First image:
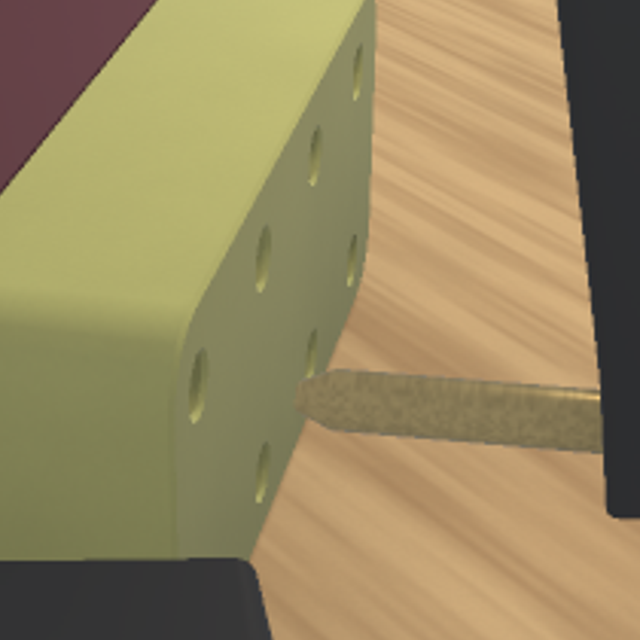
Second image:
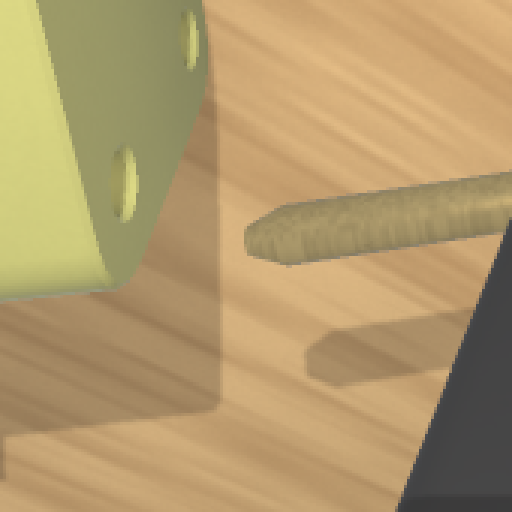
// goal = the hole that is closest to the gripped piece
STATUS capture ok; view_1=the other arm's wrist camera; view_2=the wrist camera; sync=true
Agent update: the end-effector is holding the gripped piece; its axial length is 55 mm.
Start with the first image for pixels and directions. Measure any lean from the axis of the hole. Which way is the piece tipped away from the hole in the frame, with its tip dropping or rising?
dropping
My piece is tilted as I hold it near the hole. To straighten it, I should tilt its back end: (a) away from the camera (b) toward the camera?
b
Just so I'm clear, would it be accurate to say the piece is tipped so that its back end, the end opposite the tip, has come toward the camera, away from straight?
No
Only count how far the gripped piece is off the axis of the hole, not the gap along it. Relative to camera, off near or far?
Near
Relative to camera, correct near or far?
Far
